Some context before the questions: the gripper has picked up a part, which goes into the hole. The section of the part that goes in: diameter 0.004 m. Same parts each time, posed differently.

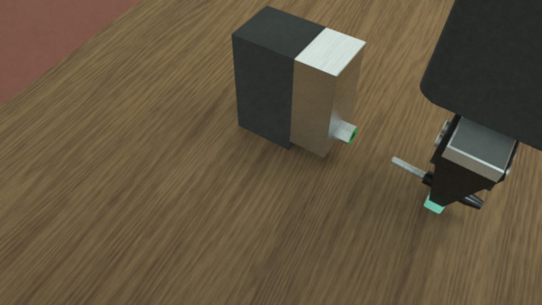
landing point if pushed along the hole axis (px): [351, 140]

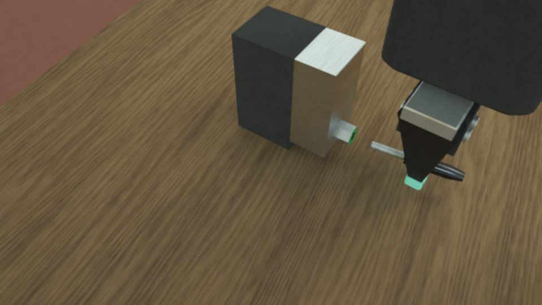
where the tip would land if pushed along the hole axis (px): [352, 136]

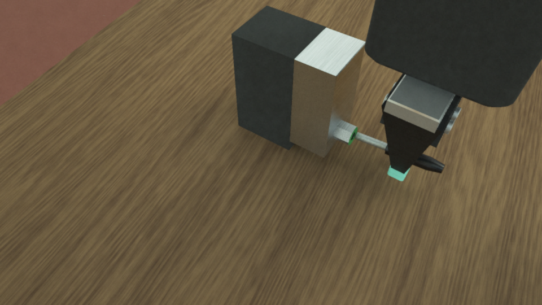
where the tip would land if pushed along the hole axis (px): [355, 135]

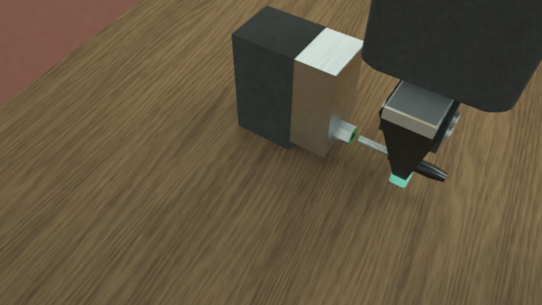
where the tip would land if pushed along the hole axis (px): [353, 136]
